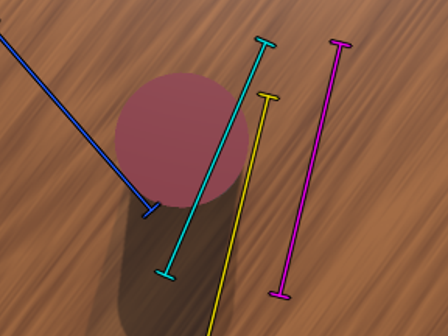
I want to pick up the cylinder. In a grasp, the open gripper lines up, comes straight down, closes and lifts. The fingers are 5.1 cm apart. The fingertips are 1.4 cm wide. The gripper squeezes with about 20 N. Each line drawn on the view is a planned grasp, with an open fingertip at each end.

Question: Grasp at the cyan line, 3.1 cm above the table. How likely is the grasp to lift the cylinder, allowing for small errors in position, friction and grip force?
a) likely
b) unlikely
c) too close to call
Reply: a
